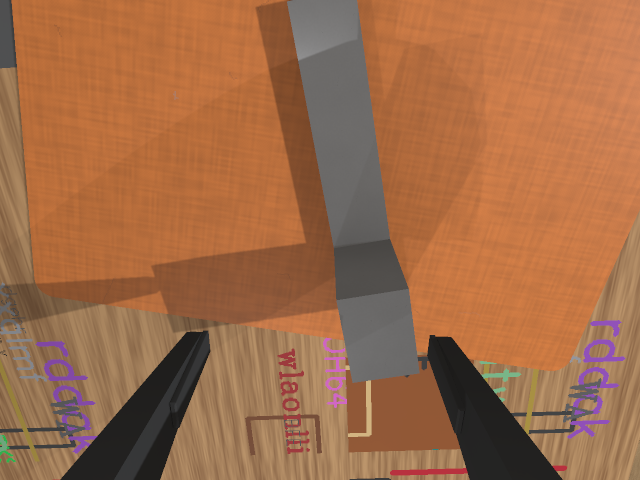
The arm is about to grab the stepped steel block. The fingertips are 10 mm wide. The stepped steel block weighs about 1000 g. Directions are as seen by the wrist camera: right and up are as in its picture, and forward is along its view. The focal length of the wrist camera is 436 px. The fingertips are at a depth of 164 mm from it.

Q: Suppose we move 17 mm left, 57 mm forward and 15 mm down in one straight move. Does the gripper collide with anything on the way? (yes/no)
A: yes

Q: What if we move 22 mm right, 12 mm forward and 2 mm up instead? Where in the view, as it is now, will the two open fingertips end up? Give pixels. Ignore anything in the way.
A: (270, 329) and (474, 333)

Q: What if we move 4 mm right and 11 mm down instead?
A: (221, 369) and (440, 373)

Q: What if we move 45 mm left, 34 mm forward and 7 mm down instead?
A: (130, 339) and (311, 343)

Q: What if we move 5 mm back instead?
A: (206, 342) and (431, 346)

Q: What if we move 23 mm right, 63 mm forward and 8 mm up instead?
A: (284, 297) and (441, 300)

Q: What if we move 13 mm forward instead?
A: (217, 333) and (420, 337)

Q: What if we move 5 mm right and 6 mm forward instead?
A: (227, 338) and (437, 342)
